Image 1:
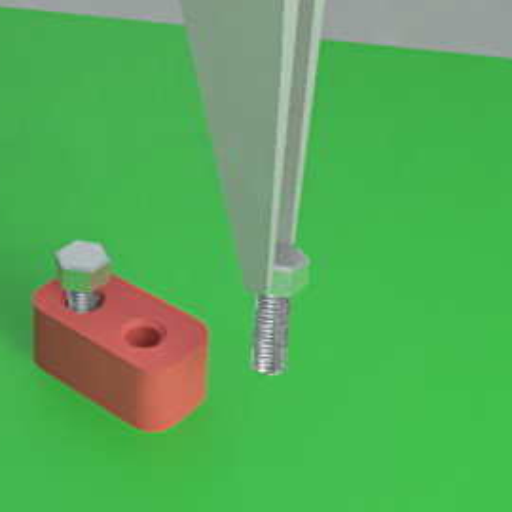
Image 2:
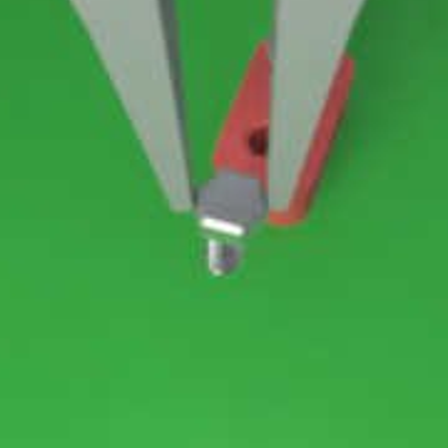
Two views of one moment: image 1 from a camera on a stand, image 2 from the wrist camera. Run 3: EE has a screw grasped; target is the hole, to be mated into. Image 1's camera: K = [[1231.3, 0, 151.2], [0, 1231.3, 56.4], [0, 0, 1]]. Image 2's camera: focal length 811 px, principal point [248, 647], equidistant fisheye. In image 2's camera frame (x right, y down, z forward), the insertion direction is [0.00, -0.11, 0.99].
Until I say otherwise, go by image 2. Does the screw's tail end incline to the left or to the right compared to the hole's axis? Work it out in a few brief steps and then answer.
Lower end at [223, 258]
20 mm back along its center line: [228, 219]
If it were straight, that would be at [219, 222]
The difference has a component of 9.3 px to the right
At about 5.32 px/mm, that's 9.3 / 5.32 = 1.7 mm
Its tail end leans asin(1.7 / 20) = 5° that way, so its lower end points to the left
Answer: right

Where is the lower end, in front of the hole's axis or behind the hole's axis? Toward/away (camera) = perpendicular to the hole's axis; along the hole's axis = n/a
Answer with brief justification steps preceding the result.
Image 2: lower end at [223, 258], hole at [268, 138]
Image 1: lower end at [268, 366], hole at [143, 332]
Let g be the gap along the axis, d the offset away from image 2's camera, and s the offset to the right in image 2
s ≈ -10.4 mm
In image 2 it looks -26.5 mm out along the axis: 0.49 g + 0.87 d + 0.05 s = -26.5
In image 1 it looks -6.6 mm out along the axis: 0.79 g + 0.22 d + 0.57 s = -6.6
Solving: g = 8.9 mm, d = -34.8 mm
Answer: in front
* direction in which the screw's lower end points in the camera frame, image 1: [-0.04, 0.94, 0.34]
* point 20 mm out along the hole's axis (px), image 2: [270, 95]
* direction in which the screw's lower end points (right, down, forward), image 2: [-0.08, -0.09, 0.99]
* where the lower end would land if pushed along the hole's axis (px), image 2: [224, 272]
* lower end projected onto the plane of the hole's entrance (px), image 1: [265, 396]
